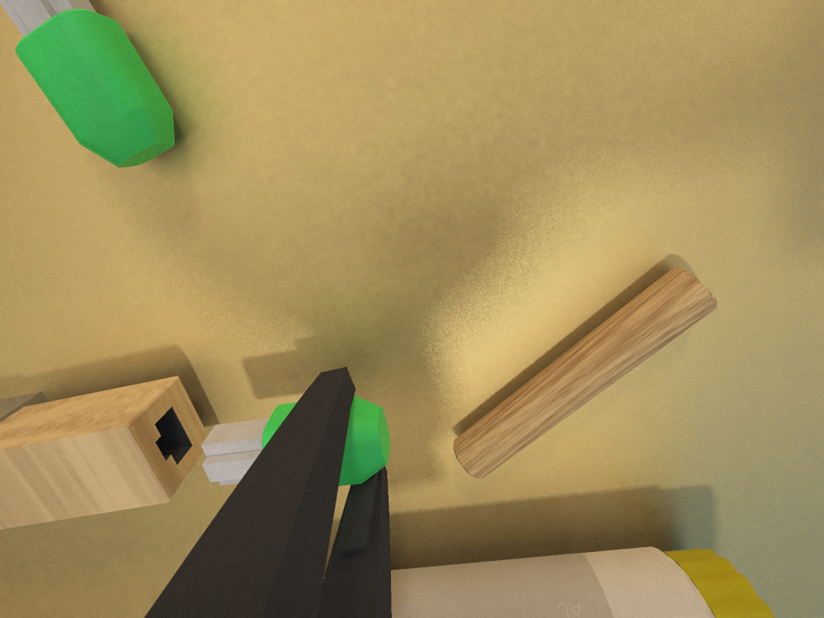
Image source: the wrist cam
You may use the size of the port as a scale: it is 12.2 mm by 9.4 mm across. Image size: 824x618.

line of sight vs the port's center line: 52°
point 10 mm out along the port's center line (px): (212, 428)
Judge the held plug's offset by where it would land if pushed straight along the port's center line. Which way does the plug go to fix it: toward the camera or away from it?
Away from the camera, 5 mm.
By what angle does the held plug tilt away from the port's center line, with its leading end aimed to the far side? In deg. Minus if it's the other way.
-2
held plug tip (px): (216, 454)
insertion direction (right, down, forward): [-0.97, 0.20, 0.13]
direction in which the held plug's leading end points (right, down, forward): [-0.98, 0.15, 0.11]
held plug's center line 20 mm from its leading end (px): (301, 444)
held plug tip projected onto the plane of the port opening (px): (161, 464)
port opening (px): (174, 435)
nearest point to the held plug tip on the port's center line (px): (227, 425)
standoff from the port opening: 14 mm
